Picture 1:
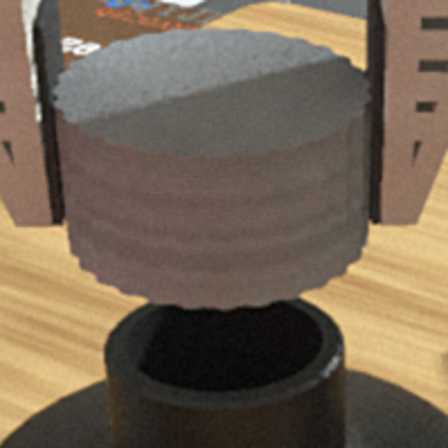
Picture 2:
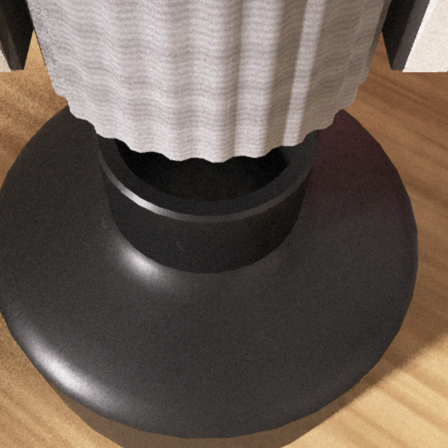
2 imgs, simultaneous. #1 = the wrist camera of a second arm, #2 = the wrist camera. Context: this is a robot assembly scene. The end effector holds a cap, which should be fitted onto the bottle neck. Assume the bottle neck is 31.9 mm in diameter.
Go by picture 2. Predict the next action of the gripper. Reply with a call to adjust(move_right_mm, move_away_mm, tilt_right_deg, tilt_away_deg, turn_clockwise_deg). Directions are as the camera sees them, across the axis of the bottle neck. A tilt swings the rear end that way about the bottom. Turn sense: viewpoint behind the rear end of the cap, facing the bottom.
adjust(0.2, 0.0, 1, -2, 0)
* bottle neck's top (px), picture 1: (224, 340)
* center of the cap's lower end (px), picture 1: (219, 232)
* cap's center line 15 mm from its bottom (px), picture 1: (215, 121)
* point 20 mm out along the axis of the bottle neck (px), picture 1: (216, 201)
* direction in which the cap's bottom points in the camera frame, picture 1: [-0.03, 0.79, 0.61]
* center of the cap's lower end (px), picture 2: (207, 34)
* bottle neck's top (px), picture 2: (206, 122)
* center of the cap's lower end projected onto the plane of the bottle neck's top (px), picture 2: (205, 122)
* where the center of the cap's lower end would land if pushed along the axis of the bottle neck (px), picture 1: (225, 340)
